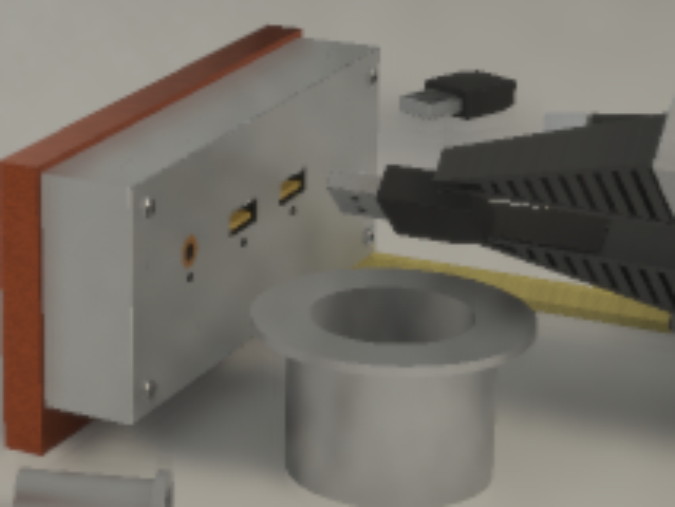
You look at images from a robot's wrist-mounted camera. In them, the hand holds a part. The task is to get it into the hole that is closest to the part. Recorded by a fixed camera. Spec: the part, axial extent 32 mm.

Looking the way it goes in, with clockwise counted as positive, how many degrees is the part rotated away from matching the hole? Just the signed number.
+44

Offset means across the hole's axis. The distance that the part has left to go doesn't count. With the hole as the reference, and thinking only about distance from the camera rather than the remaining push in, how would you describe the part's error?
Further from the camera than the target

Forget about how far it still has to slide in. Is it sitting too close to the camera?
No
